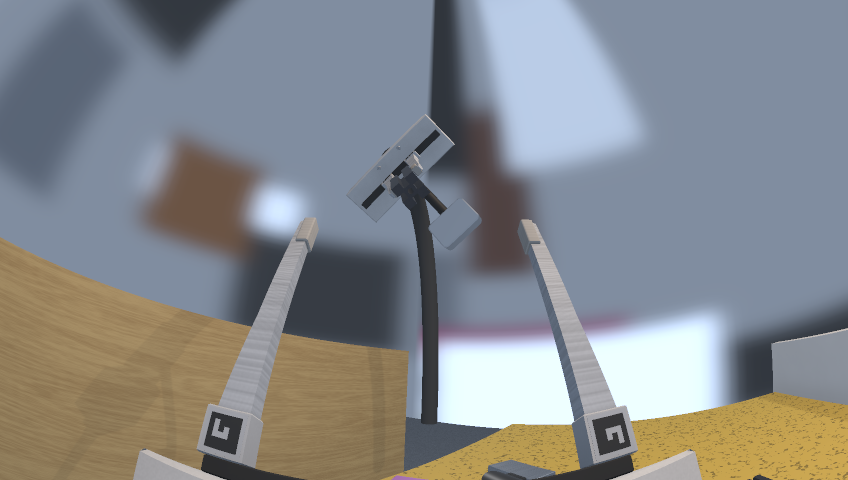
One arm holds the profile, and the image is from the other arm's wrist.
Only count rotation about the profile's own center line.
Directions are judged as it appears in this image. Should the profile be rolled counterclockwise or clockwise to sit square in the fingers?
counterclockwise
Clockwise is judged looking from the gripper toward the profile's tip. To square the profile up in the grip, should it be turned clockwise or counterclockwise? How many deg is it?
5 degrees clockwise
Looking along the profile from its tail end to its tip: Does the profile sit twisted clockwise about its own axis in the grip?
no
